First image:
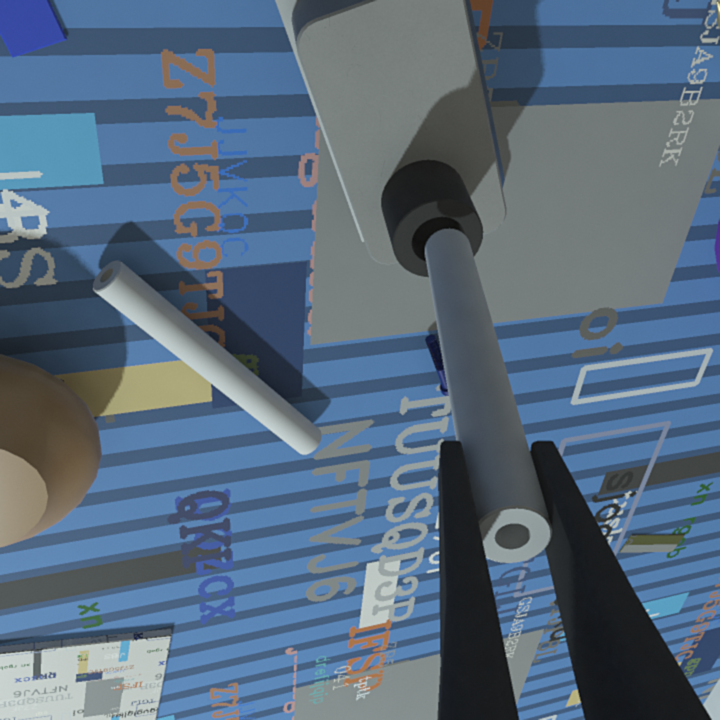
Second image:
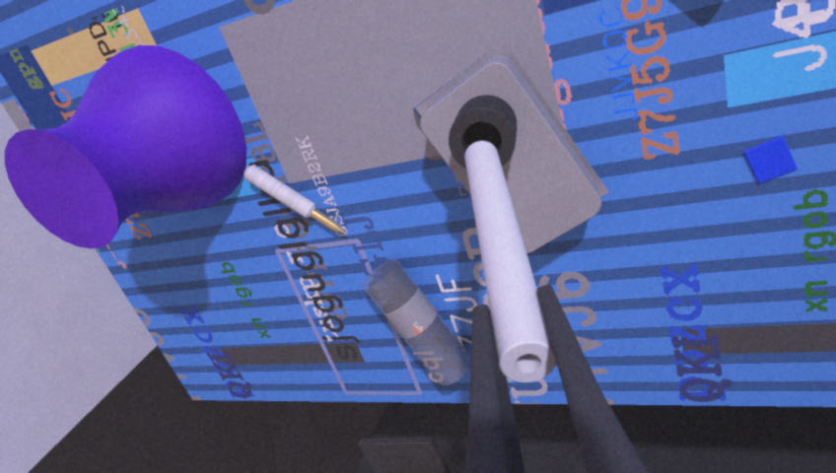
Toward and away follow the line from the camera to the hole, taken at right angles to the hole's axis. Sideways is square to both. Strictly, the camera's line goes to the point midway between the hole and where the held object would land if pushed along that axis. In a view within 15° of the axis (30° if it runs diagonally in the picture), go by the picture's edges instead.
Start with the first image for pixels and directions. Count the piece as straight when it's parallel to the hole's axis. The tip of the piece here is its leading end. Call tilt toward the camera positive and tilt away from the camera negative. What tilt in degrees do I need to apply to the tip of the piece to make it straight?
+11°
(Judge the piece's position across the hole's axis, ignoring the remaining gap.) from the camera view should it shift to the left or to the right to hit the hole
to the left
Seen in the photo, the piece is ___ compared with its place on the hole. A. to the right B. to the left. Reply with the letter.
A
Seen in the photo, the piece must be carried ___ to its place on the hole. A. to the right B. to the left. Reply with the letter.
B
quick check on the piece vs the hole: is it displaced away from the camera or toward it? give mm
toward the camera, 3.1 mm
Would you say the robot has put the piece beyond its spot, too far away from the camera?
No
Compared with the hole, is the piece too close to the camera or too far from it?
Too close
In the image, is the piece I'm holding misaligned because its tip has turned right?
Yes
